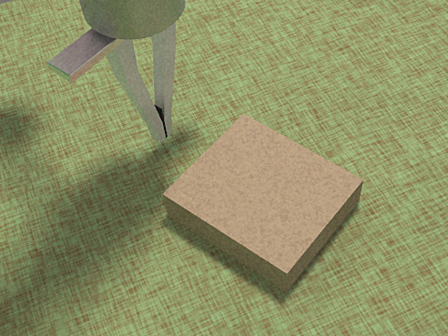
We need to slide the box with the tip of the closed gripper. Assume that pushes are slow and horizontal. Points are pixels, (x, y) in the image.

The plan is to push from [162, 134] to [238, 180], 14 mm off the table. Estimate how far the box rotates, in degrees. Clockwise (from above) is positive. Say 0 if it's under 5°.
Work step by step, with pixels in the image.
In the image, it goes mostly right.
The center of mass is at [263, 197].
The push's line passes through the center of mass.
Pushing right, through the center of mass, slides it with almost no turn.
Answer: 0
